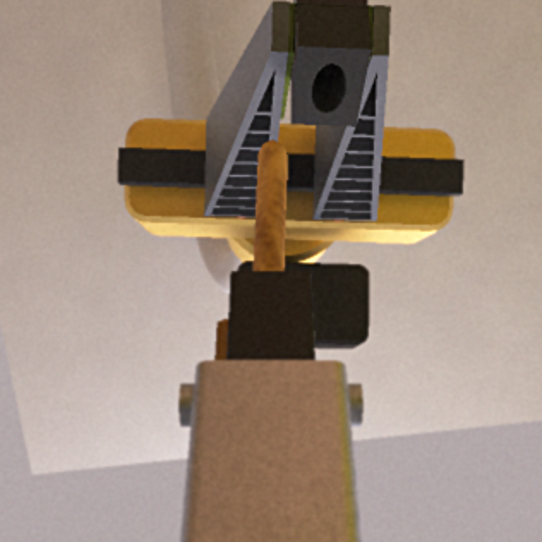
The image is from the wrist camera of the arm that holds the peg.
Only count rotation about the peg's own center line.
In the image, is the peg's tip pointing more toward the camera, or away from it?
away

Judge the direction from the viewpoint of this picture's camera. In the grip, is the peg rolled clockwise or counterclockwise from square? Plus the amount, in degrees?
0°
